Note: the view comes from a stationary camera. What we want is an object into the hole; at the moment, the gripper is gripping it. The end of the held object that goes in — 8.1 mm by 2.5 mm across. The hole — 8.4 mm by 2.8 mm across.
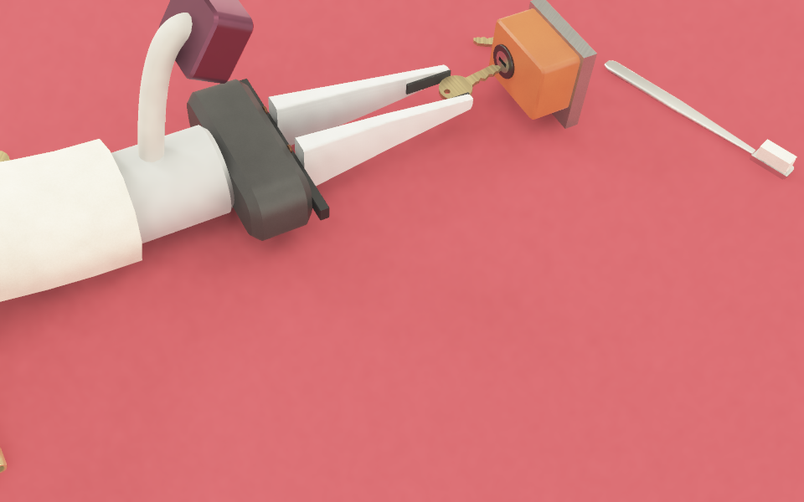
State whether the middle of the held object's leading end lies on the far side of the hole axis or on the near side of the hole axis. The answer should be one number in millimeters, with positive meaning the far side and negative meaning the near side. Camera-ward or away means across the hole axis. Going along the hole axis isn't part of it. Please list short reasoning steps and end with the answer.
Tip at x=499, y=68, hole at x=502, y=62
Gap along the axis ≈ 0.4 mm
Pushed straight in, it lands at x=500, y=67
Its miss has a component of 4.1 px to the far side
Scale that way ≈ 0.76 px/mm
Offset = 4.1 / 0.76 = 5.4 mm
So: 5.4

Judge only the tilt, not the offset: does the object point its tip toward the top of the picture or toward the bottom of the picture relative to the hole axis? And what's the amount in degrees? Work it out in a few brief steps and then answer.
Tip at x=499, y=68
30 mm back along its center line: x=460, y=87
If it were straight, that would be at x=459, y=81
The difference has a component of 5.6 px toward the bottom of the picture
At about 1.62 px/mm, that's 5.6 / 1.62 = 3.5 mm
Its back end leans asin(3.5 / 30) = 7° that way, so its tip points toward the top of the picture
So: 7° up
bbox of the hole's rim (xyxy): [498, 56, 506, 67]
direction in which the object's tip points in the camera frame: [0.85, -0.45, 0.28]
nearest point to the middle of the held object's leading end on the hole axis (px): x=502, y=62
